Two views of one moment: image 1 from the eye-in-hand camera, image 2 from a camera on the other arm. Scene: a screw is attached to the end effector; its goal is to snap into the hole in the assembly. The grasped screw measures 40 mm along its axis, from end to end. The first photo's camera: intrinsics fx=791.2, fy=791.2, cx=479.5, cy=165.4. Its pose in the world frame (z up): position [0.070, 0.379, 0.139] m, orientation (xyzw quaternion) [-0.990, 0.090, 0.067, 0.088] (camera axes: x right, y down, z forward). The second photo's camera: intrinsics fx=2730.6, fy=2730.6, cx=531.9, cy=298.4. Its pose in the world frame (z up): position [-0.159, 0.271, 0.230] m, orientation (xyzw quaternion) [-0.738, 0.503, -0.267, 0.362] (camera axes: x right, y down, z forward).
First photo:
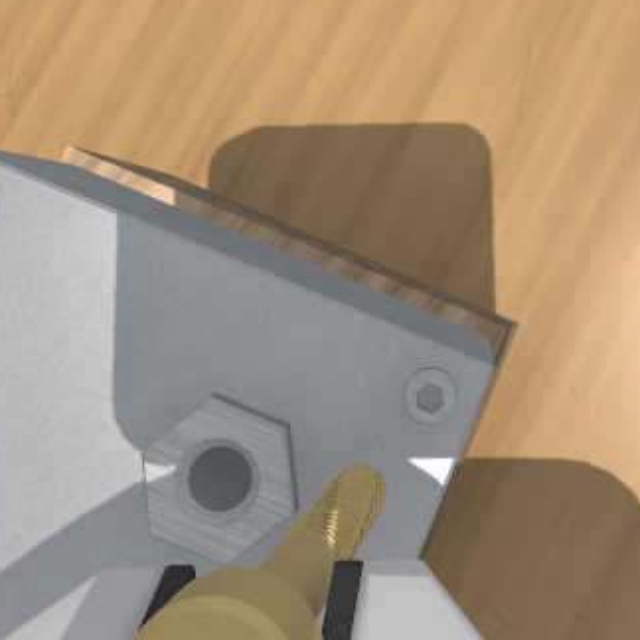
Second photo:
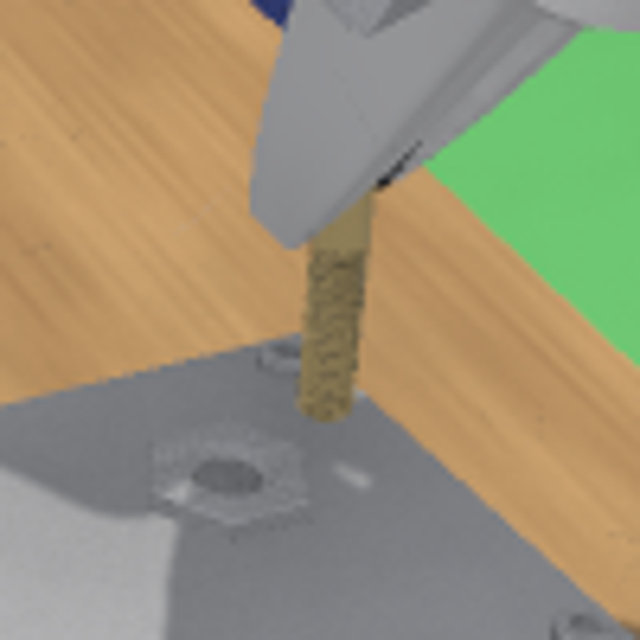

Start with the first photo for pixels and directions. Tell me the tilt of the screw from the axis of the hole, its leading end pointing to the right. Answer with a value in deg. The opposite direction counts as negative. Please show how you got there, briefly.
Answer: Leading end at [360, 491]
30 mm back along its center line: [265, 622]
If it were straight, that would be at [302, 626]
The difference has a component of 38.0 px to the left
At about 14.46 px/mm, that's 38.0 / 14.46 = 2.6 mm
Its tail end leans asin(2.6 / 30) = 5° that way, so its leading end points to the right
Final answer: +5
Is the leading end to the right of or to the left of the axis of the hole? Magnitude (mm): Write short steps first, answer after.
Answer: Leading end at [360, 491], hole at [216, 482]
Gap along the axis ≈ 0.4 mm
Pushed straight in, it lands at [361, 490]
Its miss has a component of 144.8 px to the right
Scale that way ≈ 9.34 px/mm
Offset = 144.8 / 9.34 = 15.5 mm
Final answer: right, 15.5 mm
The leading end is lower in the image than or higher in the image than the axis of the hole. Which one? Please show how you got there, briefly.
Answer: Leading end at [360, 491], hole at [216, 482]
Gap along the axis ≈ 0.4 mm
Pushed straight in, it lands at [361, 490]
Its miss has a component of 8.7 px toward the bottom of the picture
Scale that way ≈ 9.63 px/mm
Offset = 8.7 / 9.63 = 0.9 mm
Final answer: lower
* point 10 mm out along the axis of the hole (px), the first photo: [183, 514]
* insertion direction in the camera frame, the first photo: [-0.02, 0.10, 1.00]
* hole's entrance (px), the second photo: [229, 467]
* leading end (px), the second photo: [324, 405]
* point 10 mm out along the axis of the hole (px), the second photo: [241, 382]
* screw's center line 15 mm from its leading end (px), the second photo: [336, 286]
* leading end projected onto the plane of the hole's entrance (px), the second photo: [324, 408]
